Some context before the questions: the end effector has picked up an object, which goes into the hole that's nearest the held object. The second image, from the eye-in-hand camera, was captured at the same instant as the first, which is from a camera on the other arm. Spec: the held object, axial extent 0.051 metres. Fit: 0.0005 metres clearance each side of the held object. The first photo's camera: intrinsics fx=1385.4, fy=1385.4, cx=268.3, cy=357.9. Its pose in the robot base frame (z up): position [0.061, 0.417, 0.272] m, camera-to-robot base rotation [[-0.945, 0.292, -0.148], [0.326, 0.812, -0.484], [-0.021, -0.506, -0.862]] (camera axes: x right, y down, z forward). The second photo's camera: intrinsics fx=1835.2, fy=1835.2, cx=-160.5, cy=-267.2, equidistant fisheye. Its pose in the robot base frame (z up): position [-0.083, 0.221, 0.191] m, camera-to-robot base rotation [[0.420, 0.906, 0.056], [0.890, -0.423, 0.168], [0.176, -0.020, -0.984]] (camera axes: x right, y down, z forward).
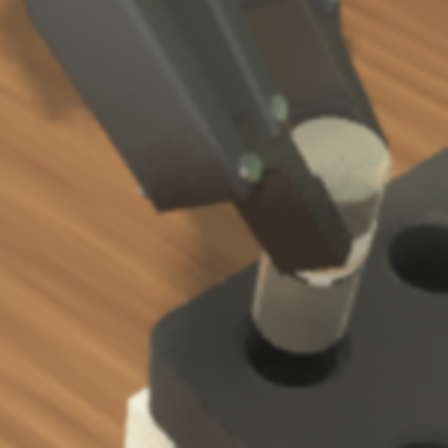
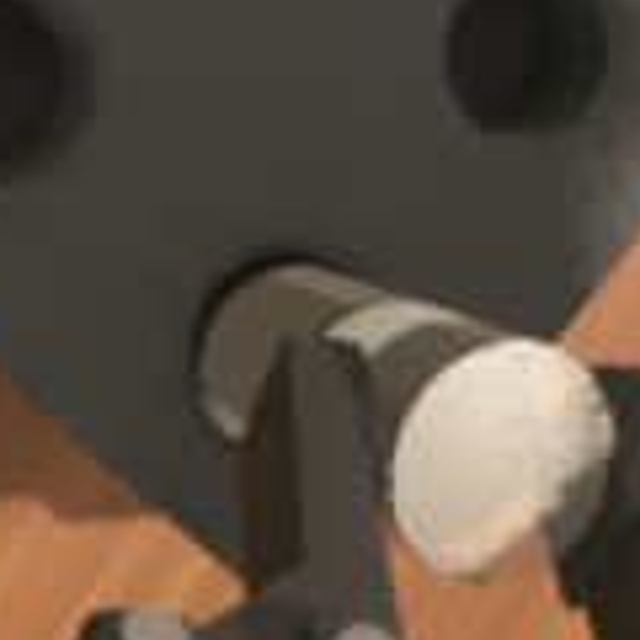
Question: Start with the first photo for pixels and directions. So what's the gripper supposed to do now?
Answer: Swing the object's back end 3° farther from the camera, pivoting on its tip. Move the object 2 mm closer to the camera. Then guide it straight in.
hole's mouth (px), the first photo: (293, 343)
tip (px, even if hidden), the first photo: (299, 315)
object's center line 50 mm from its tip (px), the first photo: (335, 163)
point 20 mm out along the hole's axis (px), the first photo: (303, 286)
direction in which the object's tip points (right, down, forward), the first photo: [-0.12, 0.54, 0.83]
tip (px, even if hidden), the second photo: (288, 359)
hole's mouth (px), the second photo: (288, 348)
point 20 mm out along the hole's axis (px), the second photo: (348, 387)
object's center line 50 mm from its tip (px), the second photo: (499, 461)
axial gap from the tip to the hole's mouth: 7 mm
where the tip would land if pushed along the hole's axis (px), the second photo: (269, 346)
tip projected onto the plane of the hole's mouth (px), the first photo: (295, 335)
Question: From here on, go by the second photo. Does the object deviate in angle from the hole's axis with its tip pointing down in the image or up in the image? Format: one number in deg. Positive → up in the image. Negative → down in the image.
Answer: -2
